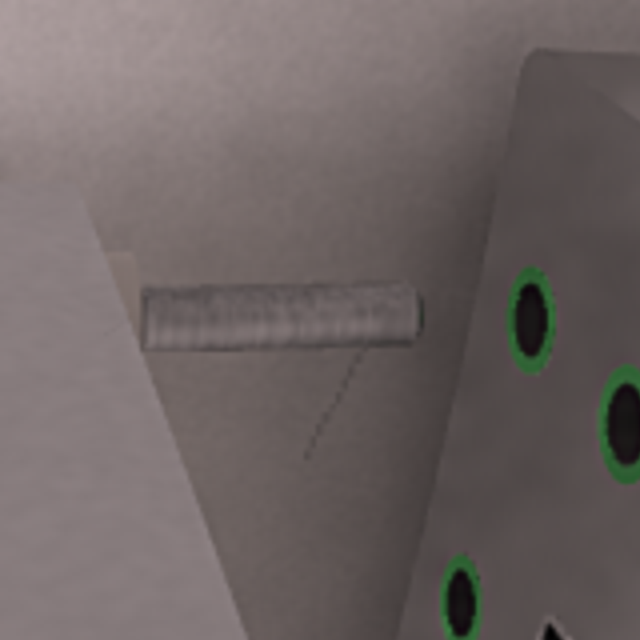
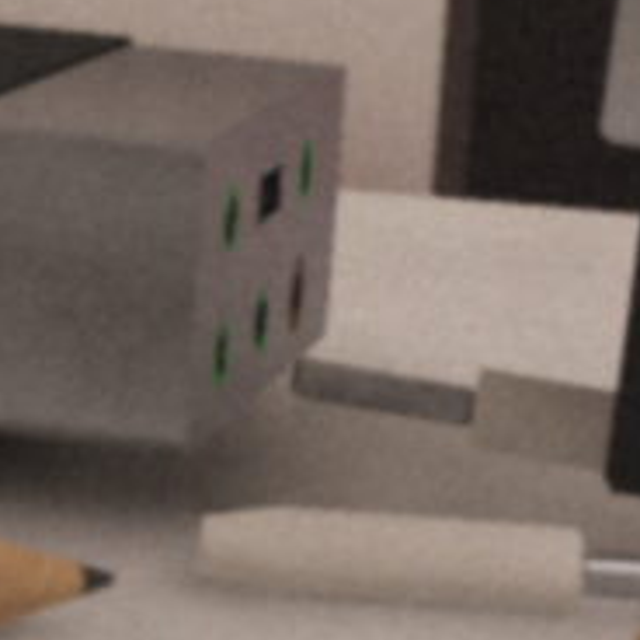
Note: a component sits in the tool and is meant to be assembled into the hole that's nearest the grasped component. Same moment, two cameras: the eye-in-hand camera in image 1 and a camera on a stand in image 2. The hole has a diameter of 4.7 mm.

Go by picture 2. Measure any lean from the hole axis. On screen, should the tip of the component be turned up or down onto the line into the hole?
down
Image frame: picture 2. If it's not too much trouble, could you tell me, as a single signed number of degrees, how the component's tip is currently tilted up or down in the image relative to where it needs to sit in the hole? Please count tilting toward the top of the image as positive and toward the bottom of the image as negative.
+3°
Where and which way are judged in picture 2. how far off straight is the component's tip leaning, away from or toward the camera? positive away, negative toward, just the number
-4°
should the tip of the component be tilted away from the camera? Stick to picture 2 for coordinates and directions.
yes
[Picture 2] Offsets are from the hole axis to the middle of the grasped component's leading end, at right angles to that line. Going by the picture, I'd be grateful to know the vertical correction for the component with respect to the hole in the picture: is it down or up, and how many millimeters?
Up, 1 mm
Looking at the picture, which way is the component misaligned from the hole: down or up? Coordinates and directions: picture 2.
Down
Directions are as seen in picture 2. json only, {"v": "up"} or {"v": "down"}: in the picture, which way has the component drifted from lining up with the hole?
{"v": "down"}
